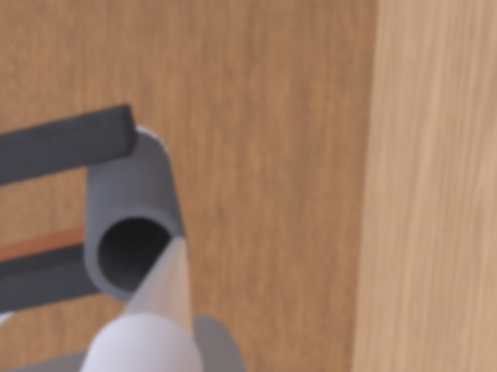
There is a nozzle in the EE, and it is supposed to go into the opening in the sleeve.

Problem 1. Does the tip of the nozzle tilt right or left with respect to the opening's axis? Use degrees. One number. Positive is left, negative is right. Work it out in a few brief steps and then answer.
Tip at [178, 244]
30 mm back along its center line: [159, 315]
If it were straight, that would be at [193, 320]
The difference has a component of 33.2 px left
At about 8.86 px/mm, that's 33.2 / 8.86 = 3.7 mm
Its rear end leans asin(3.7 / 30) = 7° that way, so its tip points right
=> -7
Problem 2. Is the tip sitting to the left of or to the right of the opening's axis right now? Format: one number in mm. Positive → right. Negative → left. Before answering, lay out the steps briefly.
Tip at [178, 244], opening at [136, 254]
Gap along the axis ≈ 0.5 mm
Pushed straight in, it lands at [178, 243]
Its miss has a component of 43.1 px right
Scale that way ≈ 7.49 px/mm
Offset = 43.1 / 7.49 = 5.8 mm
=> 5.8
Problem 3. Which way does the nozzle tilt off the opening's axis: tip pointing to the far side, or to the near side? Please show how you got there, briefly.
Tip at [178, 244]
30 mm back along its center line: [159, 315]
If it were straight, that would be at [193, 320]
The difference has a component of 9.8 px to the near side
At about 8.32 px/mm, that's 9.8 / 8.32 = 1.2 mm
Its rear end leans asin(1.2 / 30) = 2° that way, so its tip points to the far side
=> Far side
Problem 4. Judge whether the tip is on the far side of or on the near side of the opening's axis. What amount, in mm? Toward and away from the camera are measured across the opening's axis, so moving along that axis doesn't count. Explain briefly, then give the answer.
Tip at [178, 244], opening at [136, 254]
Gap along the axis ≈ 0.5 mm
Pushed straight in, it lands at [178, 243]
Its miss has a component of 5.5 px to the near side
Scale that way ≈ 7.16 px/mm
Offset = 5.5 / 7.16 = 0.8 mm
=> Near side, 0.8 mm
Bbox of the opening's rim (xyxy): [96, 216, 176, 292]
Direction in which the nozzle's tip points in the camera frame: [0.11, -0.31, 0.94]
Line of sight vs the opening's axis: 17°
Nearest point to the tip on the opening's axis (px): [136, 256]
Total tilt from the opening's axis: 8°
